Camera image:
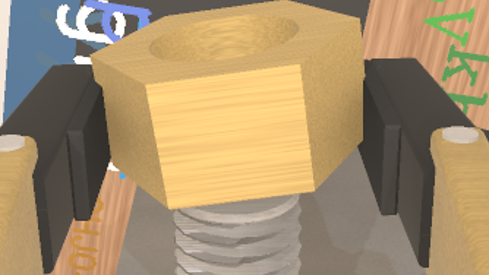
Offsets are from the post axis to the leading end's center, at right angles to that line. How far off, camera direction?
5 mm too close to the camera.

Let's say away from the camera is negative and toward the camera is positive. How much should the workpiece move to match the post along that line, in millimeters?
-5 mm

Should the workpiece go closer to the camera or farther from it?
Farther

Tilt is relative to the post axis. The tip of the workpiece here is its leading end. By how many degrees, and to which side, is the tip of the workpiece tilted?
7° to the right

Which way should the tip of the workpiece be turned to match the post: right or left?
Left

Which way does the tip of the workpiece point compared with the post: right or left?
Right

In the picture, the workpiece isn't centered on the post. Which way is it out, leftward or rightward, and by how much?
Rightward, 1 mm
